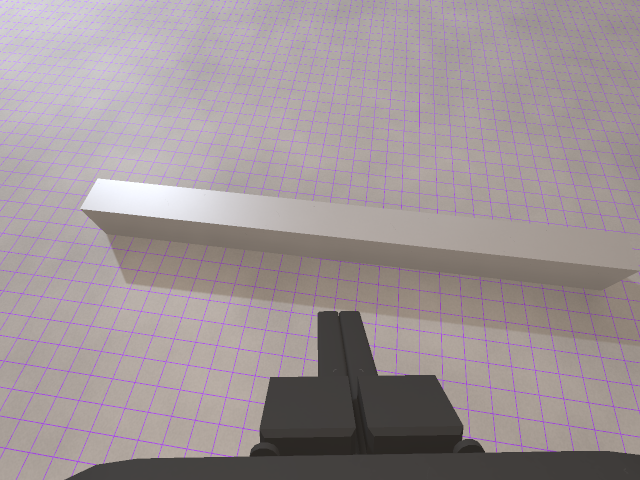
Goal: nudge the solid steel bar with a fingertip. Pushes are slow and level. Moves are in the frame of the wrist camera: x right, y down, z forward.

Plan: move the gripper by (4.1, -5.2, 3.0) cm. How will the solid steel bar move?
It slides, and turns counterclockwise by about 15° (seen from above).
